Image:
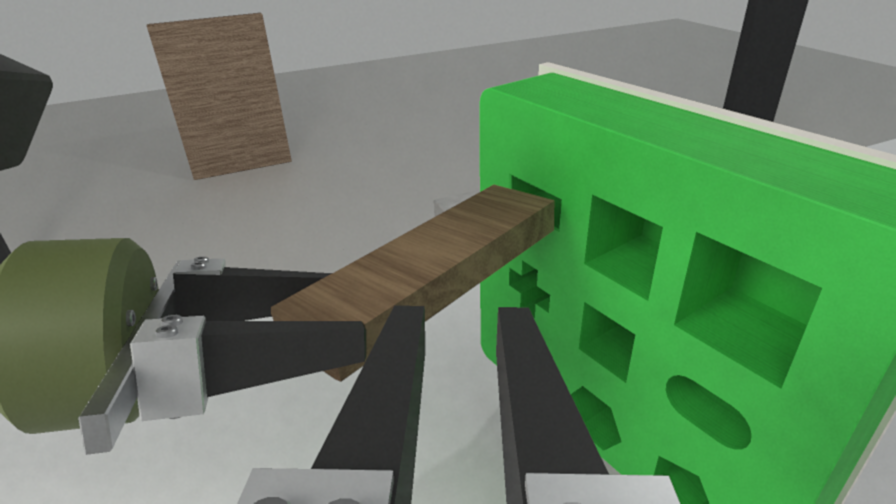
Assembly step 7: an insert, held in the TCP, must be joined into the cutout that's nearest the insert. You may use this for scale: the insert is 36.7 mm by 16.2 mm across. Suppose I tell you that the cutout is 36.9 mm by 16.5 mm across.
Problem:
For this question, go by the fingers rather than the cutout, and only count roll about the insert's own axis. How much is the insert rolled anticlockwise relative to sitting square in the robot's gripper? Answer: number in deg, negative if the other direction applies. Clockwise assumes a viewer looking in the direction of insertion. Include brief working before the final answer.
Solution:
Across its tip, its midline runs from (524, 193) to (524, 218)
Square in the fingers, that would run from (521, 193) to (527, 218)
So it's rolled about 14° clockwise
Final answer: -14
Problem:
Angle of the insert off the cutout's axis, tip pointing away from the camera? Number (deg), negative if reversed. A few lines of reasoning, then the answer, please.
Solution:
If it were straight, the insert would be seen about 53° from end-on
It's seen about 43° from end-on
Its rear end leans 53 - 43 = 10° nearer to the camera, so its tip points further from the camera
Final answer: 10
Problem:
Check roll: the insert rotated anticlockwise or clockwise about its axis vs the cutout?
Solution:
Anticlockwise
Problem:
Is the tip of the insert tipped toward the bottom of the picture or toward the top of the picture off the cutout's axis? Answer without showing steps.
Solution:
Up
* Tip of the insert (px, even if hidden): (524, 206)
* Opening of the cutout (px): (533, 201)
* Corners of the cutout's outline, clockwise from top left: (510, 175), (560, 200), (557, 229), (509, 203)
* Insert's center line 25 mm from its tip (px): (494, 224)
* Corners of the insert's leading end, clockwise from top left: (497, 186), (553, 201), (553, 226), (497, 210)
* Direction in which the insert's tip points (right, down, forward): [0.66, -0.42, 0.62]
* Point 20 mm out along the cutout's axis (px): (503, 213)
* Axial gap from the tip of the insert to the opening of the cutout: 8.2 mm
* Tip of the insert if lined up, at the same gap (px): (521, 206)
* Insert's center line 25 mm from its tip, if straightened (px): (485, 221)
